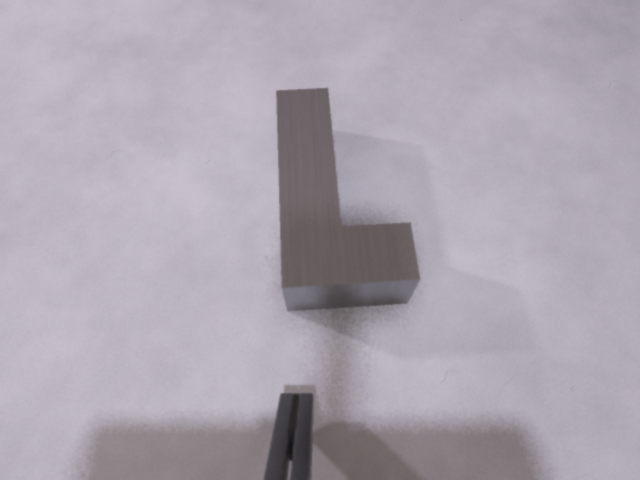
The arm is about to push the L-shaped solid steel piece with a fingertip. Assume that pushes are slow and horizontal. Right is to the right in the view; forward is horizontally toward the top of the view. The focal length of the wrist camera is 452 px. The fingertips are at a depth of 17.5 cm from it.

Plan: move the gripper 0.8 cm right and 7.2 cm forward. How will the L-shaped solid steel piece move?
It slides along with almost no turn.

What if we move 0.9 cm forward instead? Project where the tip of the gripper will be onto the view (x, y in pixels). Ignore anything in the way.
(297, 384)
